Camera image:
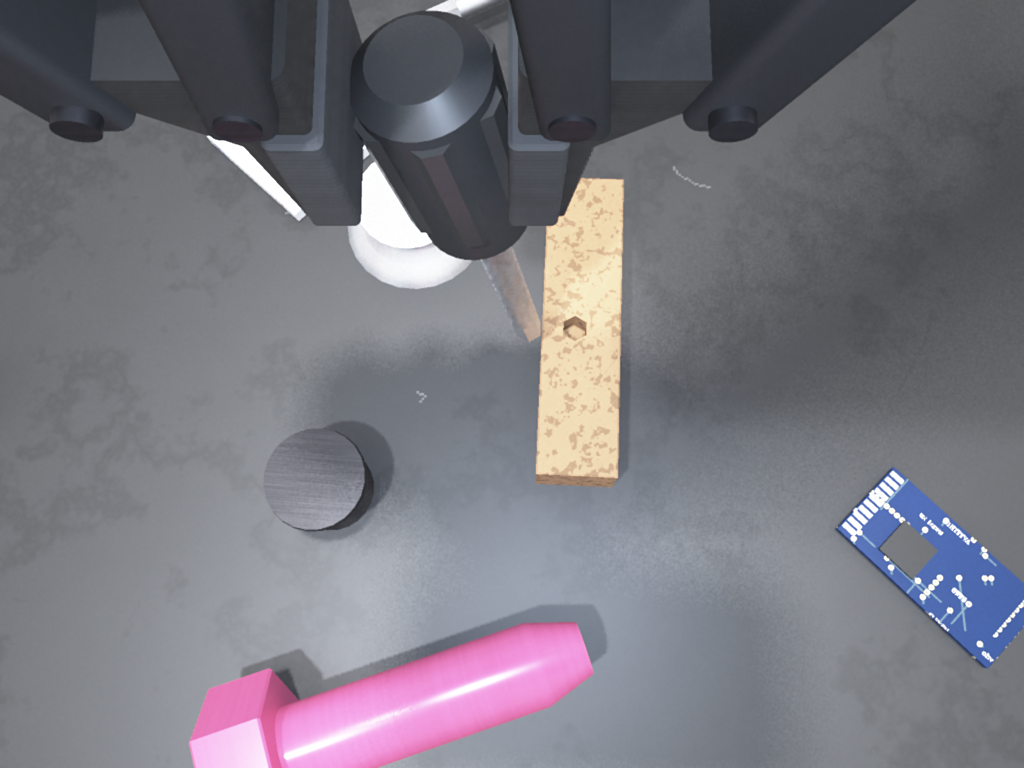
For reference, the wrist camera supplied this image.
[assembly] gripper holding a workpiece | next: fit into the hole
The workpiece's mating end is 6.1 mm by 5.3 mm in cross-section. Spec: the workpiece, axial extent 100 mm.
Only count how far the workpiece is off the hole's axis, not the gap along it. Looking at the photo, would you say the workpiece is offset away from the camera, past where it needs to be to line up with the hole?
No
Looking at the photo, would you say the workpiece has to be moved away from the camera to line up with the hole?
Yes
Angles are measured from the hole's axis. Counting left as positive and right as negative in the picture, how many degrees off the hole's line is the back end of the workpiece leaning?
7.3°
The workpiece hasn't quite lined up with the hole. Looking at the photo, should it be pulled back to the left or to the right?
It should be pulled back to the right.
